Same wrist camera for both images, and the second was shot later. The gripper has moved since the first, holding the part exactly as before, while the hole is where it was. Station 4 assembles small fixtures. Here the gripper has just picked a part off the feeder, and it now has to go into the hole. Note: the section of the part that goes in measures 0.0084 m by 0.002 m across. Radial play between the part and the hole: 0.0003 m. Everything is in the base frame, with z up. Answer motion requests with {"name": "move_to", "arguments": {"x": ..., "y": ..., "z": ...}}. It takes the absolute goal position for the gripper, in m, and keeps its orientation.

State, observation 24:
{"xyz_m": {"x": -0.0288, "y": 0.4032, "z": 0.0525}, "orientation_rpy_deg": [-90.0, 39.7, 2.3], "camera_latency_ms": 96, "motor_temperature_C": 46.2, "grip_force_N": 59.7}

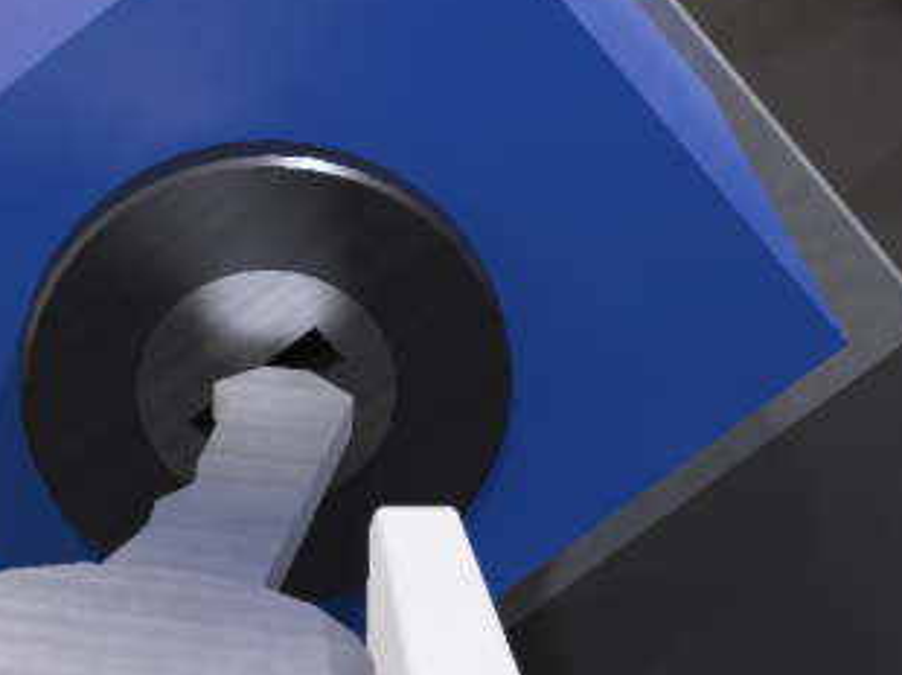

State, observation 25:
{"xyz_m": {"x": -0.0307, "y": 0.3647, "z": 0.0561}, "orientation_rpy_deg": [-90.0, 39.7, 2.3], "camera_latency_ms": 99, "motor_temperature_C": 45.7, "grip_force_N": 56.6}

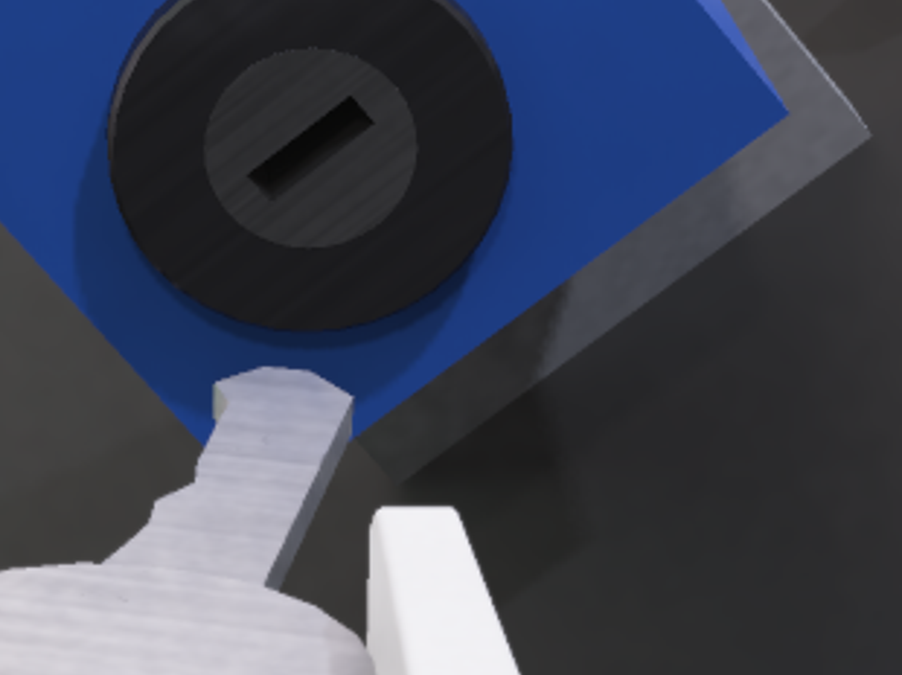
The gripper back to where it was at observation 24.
{"name": "move_to", "arguments": {"x": -0.0288, "y": 0.4032, "z": 0.0525}}
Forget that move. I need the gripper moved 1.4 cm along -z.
{"name": "move_to", "arguments": {"x": -0.0307, "y": 0.3647, "z": 0.0421}}
